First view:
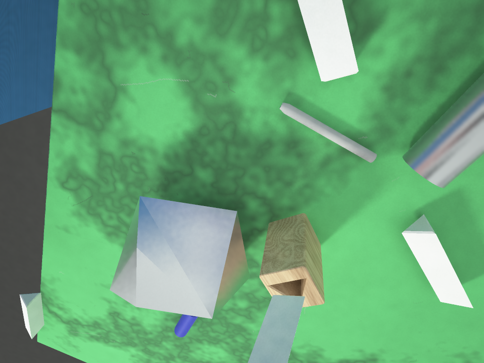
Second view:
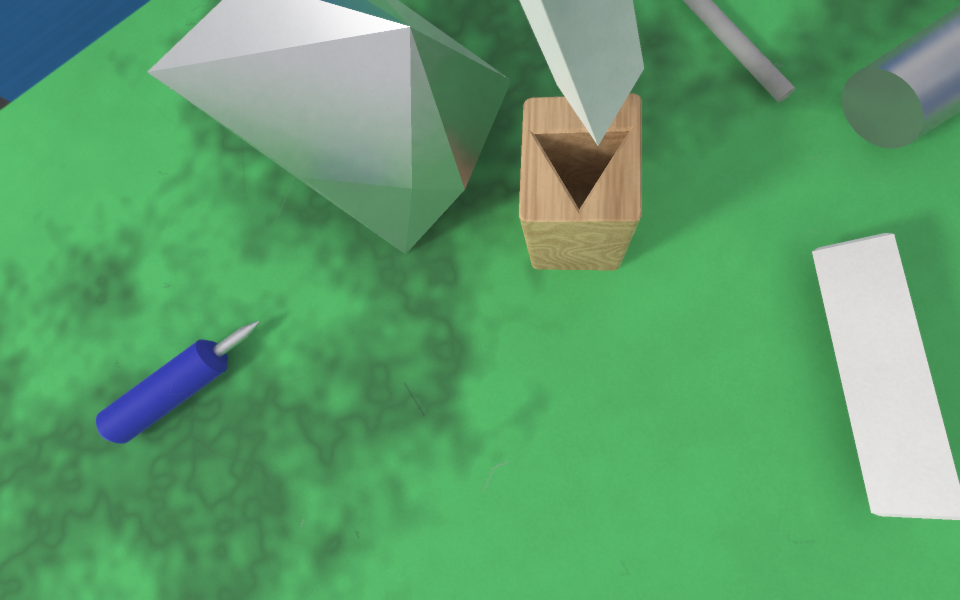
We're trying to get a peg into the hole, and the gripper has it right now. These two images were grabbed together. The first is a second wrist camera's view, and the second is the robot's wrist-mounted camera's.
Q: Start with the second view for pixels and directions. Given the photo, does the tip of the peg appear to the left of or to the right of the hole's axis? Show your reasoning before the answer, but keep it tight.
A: Leading end at [599, 102], hole at [580, 156]
Gap along the axis ≈ 11.0 mm
Pushed straight in, it lands at [596, 130]
Its miss has a component of 13.4 px to the right
Scale that way ≈ 4.84 px/mm
Offset = 13.4 / 4.84 = 2.8 mm
Answer: Right

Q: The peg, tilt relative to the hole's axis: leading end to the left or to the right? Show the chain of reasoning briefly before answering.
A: Leading end at [599, 102]
20 mm back along its center line: [576, 32]
If it were straight, that would be at [608, 29]
The difference has a component of 31.4 px to the left
At about 6.64 px/mm, that's 31.4 / 6.64 = 4.7 mm
Its tail end leans asin(4.7 / 20) = 14° that way, so its leading end points to the right
Answer: Right

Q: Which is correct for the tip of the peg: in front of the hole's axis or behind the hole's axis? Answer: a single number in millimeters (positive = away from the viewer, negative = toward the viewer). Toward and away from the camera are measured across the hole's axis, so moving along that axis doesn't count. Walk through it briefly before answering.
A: The second view: leading end at [599, 102], hole at [580, 156]
The first view: leading end at [292, 301], hole at [292, 290]
Let g be the gap along the axis, d the offset away from the second view's camera, and s the offset to the right in the second view
s ≈ 2.8 mm
In the second view it looks 10.0 mm out along the axis: 0.43 g + 0.9 d - 0.03 s = 10.0
In the first view it looks 4.6 mm out along the axis: 0.78 g - 0.58 d - 0.22 s = 4.6
Solving: g = 11.1 mm, d = 5.9 mm
Answer: 5.9

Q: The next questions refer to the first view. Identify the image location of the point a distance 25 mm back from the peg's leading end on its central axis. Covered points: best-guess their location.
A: [276, 356]

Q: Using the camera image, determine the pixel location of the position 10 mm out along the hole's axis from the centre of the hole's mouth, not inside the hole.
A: [291, 307]

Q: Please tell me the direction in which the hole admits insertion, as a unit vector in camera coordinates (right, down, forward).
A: [0.18, -0.50, 0.85]

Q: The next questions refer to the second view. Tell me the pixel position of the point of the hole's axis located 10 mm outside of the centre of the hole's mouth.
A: [581, 132]

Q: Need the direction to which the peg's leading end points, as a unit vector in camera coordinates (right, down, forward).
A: [0.39, 0.19, 0.90]

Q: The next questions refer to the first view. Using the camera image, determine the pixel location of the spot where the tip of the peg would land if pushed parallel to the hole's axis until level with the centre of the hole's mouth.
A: [293, 281]

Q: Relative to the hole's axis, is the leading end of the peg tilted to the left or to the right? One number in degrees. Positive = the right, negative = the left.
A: 13

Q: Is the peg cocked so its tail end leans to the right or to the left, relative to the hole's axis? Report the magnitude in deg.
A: Left, 13°

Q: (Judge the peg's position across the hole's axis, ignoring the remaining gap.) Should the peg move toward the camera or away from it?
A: away

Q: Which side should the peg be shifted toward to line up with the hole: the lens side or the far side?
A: the far side
